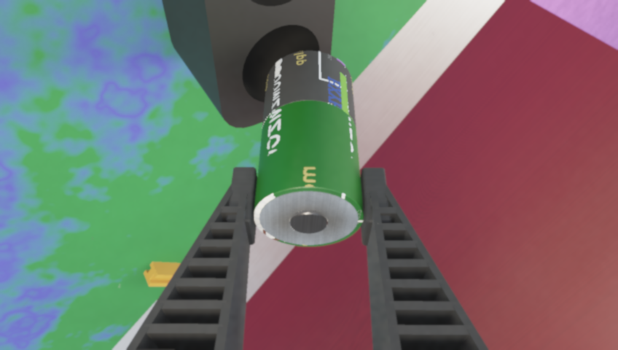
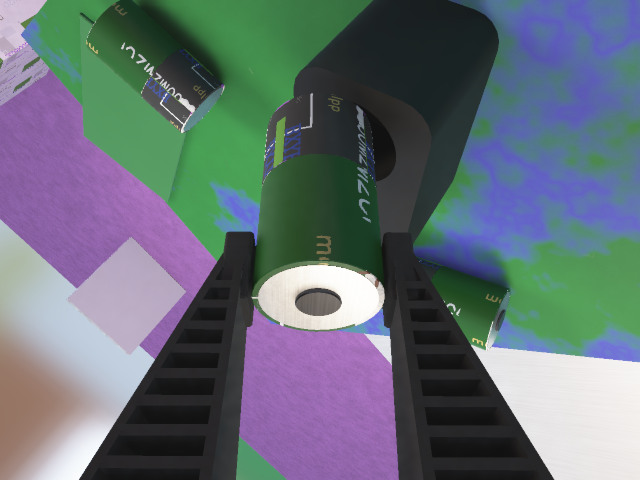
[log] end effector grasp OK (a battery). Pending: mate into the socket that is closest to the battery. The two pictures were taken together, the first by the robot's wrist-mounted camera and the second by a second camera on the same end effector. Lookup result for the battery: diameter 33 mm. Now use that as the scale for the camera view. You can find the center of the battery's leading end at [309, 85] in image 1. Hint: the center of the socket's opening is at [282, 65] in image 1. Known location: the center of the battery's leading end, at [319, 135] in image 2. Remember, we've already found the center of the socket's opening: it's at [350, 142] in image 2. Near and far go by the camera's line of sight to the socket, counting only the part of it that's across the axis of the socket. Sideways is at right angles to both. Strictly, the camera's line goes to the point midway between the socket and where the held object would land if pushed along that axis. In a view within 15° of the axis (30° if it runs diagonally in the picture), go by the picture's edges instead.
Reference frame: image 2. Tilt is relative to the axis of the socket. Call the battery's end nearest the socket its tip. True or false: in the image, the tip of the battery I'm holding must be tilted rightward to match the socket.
True
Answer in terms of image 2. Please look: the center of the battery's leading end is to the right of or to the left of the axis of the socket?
left
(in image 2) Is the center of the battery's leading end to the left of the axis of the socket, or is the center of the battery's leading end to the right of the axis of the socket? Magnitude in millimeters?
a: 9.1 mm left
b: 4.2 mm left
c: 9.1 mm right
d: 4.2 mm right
a
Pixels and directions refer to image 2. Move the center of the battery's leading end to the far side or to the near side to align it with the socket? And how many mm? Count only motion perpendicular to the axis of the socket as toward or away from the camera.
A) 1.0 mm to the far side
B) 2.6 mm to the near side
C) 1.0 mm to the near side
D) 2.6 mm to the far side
D
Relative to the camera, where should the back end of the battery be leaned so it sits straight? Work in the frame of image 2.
Away from the camera
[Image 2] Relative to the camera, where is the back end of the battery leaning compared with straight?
Toward the camera
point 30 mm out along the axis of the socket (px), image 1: [324, 111]
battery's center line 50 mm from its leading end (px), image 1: [308, 190]
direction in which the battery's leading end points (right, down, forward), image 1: [0.00, -0.78, 0.62]
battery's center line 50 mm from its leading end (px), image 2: [318, 264]
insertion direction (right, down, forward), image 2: [0.52, -0.68, 0.51]
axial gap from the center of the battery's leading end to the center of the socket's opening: 8.4 mm
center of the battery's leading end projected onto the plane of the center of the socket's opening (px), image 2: [332, 120]
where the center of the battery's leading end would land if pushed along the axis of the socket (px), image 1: [298, 74]
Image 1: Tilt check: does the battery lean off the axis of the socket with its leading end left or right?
right
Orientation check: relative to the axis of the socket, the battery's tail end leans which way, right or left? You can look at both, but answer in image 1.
left
